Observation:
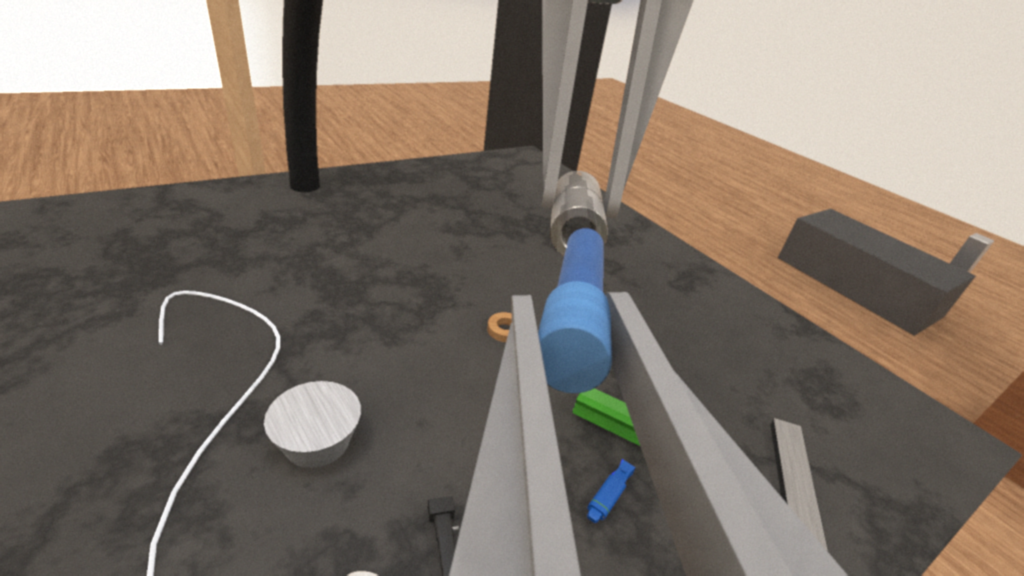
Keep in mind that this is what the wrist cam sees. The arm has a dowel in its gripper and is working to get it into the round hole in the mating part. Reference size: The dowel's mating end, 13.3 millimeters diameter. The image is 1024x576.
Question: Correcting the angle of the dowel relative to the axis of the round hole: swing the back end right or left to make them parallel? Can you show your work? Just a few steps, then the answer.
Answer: Tip at (585, 245)
50 mm back along its center line: (578, 301)
If it were straight, that would be at (590, 314)
The difference has a component of 11.0 px left
At about 3.61 px/mm, that's 11.0 / 3.61 = 3.0 mm
Its back end leans asin(3.0 / 50) = 3° that way, so its tip points right
So: right

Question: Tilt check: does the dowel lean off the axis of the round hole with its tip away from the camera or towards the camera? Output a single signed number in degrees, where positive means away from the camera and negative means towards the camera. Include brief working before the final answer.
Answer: If it were straight, the dowel would be seen about 23° from end-on
It's seen about 18° from end-on
Its back end leans 23 - 18 = 5° towards the camera, so its tip points away from the camera
So: +5
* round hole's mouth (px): (578, 234)
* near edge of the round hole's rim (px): (577, 217)
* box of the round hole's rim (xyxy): [561, 217, 596, 250]
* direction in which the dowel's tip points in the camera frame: [0.17, -0.38, 0.91]
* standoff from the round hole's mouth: 11.4 mm
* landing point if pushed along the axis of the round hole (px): (584, 234)
